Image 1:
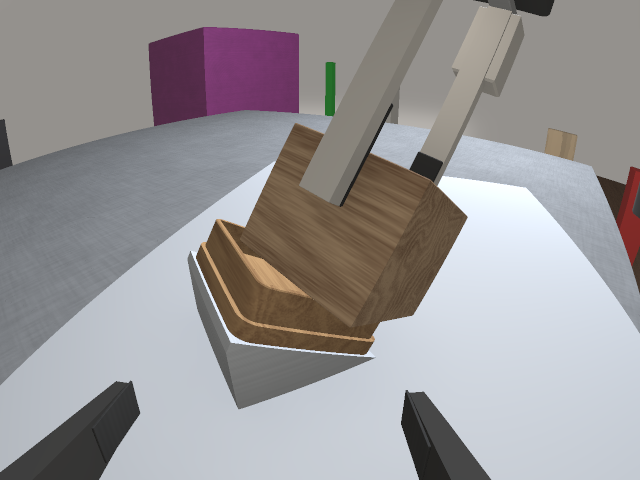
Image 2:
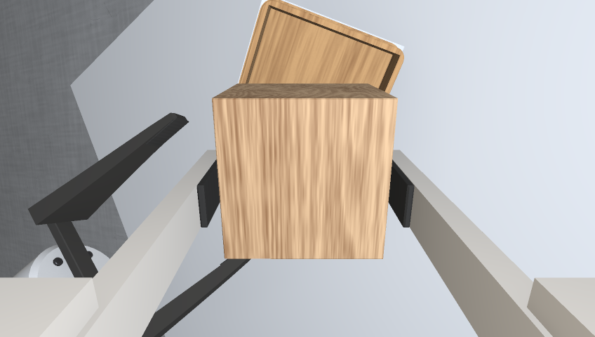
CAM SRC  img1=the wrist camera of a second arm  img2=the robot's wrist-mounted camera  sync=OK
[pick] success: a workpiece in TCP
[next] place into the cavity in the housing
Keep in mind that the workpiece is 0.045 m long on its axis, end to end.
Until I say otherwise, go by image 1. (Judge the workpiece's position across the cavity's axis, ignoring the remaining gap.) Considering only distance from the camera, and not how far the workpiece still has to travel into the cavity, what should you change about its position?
Move it farther from the camera
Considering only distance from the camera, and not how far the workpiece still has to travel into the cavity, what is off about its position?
It is too close to the camera
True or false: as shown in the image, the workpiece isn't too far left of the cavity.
True
